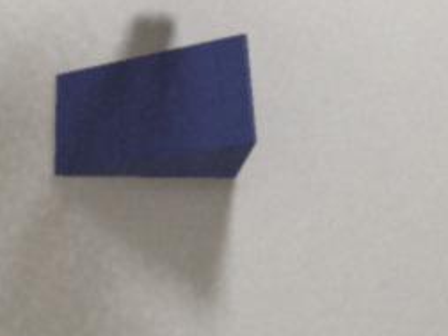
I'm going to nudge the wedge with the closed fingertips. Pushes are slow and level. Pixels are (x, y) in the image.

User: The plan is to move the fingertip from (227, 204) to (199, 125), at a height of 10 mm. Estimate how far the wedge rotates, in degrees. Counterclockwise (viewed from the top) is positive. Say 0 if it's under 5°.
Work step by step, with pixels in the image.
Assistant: In the image, it goes mostly up.
The center of mass is at (173, 113). Projected to the push's height, it's at (171, 117).
The push's line passes right of the center of mass.
Pushing up, right of the center of mass, turns it counterclockwise.
Answer: 14
